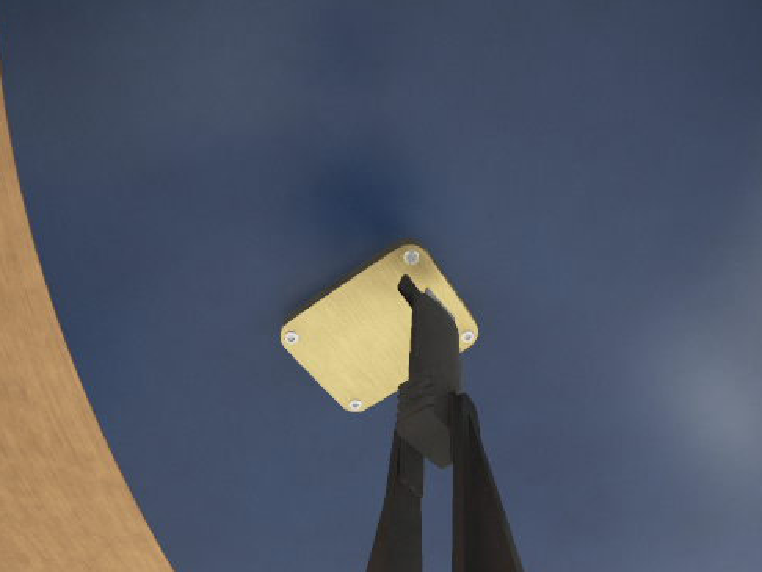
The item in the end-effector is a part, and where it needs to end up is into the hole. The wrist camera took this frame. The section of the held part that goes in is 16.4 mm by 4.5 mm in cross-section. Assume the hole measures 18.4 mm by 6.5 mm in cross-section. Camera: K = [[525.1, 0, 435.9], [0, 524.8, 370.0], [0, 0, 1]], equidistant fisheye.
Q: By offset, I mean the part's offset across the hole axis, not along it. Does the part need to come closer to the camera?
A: No.

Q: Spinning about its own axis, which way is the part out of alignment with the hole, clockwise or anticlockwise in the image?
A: It's out anticlockwise.

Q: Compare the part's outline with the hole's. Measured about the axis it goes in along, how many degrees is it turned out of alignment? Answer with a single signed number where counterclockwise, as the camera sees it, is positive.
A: +6.0 degrees

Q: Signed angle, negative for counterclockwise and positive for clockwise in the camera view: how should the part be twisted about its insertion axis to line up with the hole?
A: 6.0°

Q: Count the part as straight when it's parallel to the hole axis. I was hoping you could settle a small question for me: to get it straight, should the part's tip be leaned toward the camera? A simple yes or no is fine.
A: No

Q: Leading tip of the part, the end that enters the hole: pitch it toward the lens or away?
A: Away

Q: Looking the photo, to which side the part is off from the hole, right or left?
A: Right

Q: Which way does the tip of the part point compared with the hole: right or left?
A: Right
